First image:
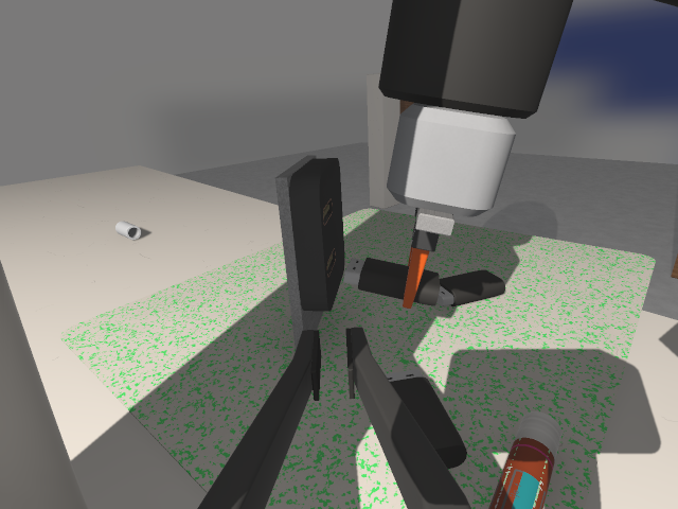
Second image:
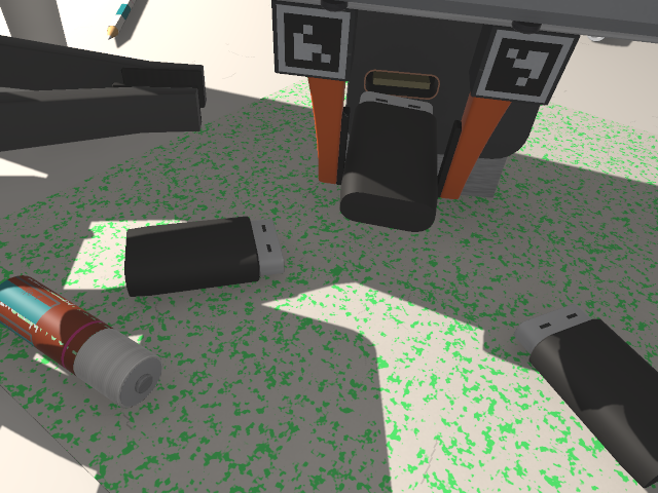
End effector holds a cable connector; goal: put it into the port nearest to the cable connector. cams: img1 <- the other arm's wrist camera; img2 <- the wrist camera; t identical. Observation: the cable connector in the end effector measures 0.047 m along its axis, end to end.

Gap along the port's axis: 8.9 mm
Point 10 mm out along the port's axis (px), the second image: (403, 97)

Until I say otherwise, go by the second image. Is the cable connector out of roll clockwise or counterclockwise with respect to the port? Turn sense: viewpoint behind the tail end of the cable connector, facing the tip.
Clockwise

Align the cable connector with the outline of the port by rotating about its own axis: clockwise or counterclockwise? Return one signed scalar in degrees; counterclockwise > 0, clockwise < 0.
4
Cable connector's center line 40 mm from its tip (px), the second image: (388, 193)
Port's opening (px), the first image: (331, 262)
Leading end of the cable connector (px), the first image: (347, 269)

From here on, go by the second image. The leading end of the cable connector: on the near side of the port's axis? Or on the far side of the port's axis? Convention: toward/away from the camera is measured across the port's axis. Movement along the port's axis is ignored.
Far side

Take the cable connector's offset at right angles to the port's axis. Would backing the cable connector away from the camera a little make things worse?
Yes
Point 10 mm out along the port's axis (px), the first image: (349, 262)
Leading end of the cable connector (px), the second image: (396, 105)

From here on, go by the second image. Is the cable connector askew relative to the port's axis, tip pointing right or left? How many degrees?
Right, 6 deg

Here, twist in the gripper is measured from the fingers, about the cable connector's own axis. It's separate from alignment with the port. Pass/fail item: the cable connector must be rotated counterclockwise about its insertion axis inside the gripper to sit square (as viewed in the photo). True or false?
True
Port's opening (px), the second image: (401, 84)

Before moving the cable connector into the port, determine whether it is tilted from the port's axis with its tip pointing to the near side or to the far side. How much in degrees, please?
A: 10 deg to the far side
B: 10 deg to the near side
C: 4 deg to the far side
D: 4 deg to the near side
B

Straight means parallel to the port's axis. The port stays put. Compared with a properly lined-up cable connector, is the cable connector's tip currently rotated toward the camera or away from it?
The tip is rotated 10° toward the camera.
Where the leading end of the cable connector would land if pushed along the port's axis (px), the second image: (395, 94)
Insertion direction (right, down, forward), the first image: [-0.99, -0.01, 0.16]
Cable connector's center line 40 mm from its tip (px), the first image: (422, 286)
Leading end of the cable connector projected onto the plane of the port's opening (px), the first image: (331, 269)
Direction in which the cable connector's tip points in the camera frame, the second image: [0.13, -0.78, 0.61]
